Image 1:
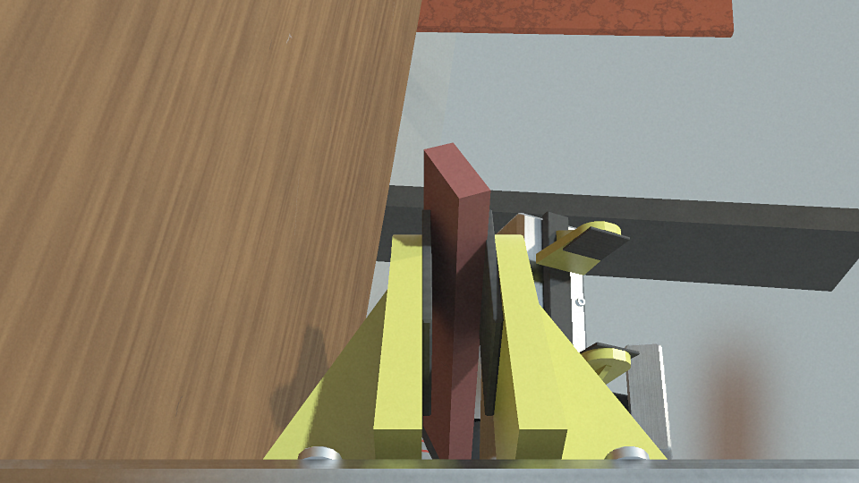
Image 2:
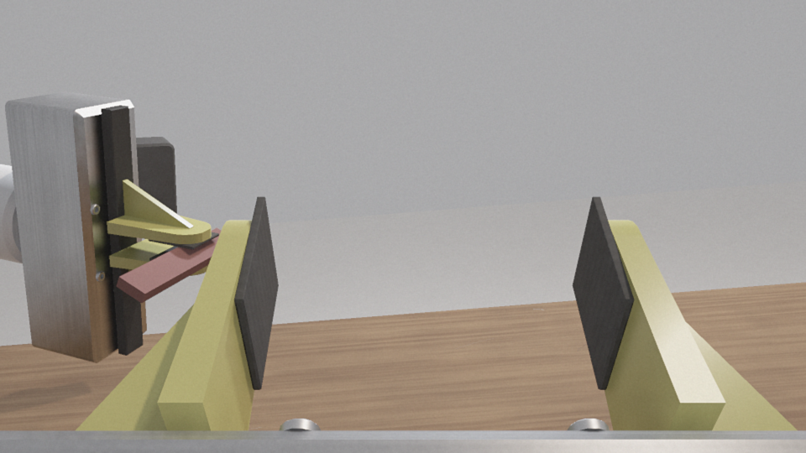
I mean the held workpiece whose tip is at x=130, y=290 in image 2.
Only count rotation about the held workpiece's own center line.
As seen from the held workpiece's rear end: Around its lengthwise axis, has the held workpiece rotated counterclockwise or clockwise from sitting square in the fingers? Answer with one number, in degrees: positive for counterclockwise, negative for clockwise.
22
